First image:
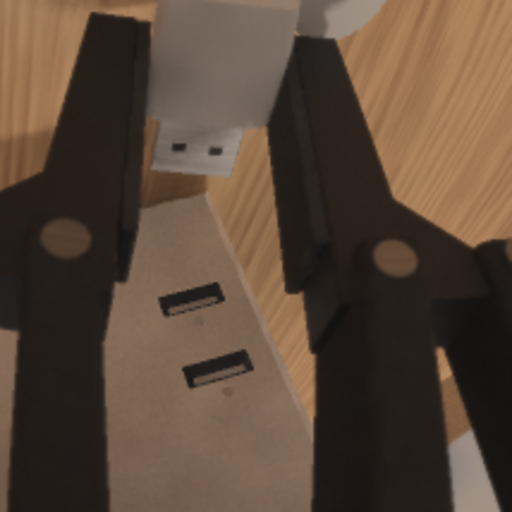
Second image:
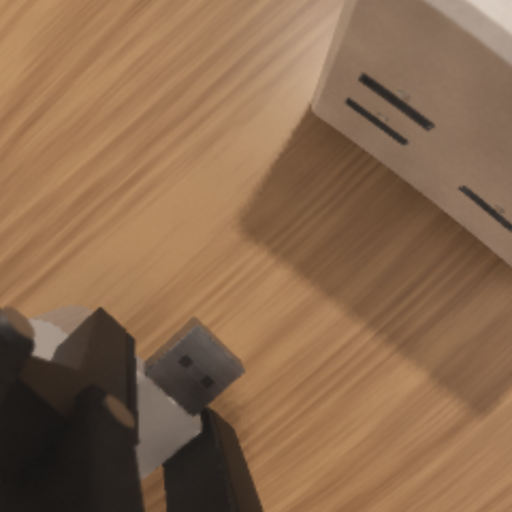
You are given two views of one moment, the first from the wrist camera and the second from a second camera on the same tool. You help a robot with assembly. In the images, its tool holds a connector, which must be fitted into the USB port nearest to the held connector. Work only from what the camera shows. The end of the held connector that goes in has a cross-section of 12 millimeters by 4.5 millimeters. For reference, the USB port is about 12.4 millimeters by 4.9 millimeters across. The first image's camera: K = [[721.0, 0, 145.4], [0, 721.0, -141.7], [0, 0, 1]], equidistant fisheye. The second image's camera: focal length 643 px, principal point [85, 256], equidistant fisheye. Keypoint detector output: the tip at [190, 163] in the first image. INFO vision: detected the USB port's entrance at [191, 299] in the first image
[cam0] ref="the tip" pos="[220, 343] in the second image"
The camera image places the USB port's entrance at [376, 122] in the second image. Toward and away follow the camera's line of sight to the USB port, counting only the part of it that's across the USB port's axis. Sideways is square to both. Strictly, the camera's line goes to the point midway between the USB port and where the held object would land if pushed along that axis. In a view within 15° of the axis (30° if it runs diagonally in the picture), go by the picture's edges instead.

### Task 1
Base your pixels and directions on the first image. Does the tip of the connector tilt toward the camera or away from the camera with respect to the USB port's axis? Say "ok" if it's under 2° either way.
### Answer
Toward
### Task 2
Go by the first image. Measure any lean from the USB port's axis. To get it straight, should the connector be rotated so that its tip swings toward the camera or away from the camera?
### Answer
Away from the camera
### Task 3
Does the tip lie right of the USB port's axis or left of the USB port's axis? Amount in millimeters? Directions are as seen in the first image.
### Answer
Left, 0.2 mm
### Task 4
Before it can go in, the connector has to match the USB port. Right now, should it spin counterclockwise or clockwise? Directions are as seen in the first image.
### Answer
counterclockwise
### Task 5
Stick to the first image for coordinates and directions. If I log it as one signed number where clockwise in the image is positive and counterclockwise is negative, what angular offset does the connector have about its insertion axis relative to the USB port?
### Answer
18°
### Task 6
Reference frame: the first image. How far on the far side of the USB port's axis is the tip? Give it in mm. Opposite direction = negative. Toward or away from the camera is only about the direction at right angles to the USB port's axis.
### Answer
0.0
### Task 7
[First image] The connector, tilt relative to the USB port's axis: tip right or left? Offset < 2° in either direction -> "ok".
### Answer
Left
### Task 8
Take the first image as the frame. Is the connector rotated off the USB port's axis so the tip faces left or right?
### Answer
Left
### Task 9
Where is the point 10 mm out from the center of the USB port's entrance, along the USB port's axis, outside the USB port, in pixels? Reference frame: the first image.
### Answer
[191, 275]
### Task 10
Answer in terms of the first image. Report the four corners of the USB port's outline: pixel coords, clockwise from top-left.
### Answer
[157, 297], [218, 281], [226, 301], [164, 317]
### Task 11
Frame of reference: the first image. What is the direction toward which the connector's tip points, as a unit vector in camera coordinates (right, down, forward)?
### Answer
[-0.12, 0.90, 0.41]
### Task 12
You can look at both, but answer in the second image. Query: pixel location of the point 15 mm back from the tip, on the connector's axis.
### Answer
[155, 401]
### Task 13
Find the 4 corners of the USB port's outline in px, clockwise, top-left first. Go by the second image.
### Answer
[347, 96], [410, 142], [404, 146], [344, 103]
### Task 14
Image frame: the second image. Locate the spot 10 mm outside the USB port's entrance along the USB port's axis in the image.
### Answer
[343, 171]
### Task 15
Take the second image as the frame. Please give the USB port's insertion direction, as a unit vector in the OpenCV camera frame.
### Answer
[0.56, -0.81, -0.18]
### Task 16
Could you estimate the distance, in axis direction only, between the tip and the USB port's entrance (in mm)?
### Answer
44.4 mm
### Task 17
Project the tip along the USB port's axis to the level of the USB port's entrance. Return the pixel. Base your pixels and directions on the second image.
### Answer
[377, 122]
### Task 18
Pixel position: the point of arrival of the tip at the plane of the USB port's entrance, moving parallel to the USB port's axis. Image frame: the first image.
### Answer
[190, 299]
